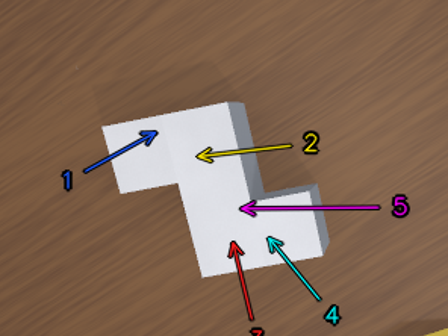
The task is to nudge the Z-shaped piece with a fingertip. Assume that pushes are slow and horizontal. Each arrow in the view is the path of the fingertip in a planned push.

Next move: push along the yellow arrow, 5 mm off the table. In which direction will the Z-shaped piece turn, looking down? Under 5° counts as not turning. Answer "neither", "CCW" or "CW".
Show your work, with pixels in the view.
The push goes from (290, 145) to (198, 156).
In the view, it goes mostly left.
The center of mass is at (223, 188). Projected to the push's height, it's at (229, 185).
The push's line passes above the center of mass.
Pushing left, above the center of mass, turns it counterclockwise.
Answer: CCW
